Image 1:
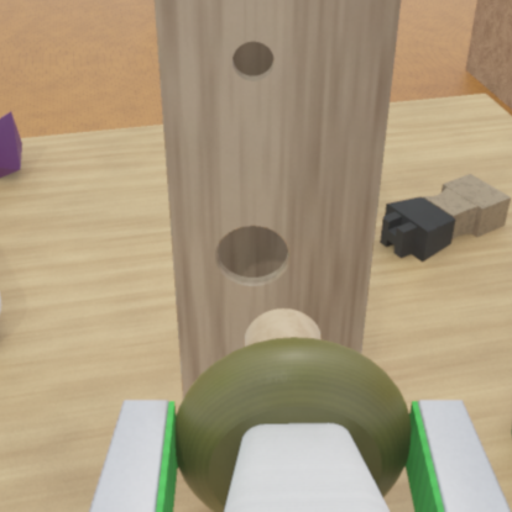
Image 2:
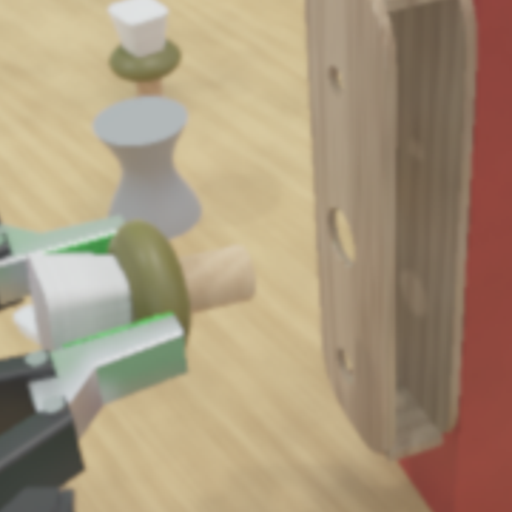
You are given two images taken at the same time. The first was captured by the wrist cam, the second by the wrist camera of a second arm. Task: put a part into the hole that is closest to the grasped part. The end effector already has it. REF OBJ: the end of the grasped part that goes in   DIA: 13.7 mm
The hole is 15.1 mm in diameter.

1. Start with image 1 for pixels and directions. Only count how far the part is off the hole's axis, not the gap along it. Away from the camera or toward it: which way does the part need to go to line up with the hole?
away
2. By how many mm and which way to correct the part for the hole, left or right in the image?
5.3 mm left
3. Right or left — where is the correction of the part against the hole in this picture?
Left
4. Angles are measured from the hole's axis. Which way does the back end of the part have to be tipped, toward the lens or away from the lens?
Away from the lens
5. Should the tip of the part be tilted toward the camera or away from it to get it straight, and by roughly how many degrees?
Toward the camera, 6°
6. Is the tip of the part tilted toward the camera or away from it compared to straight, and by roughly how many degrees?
Away from the camera, 6°
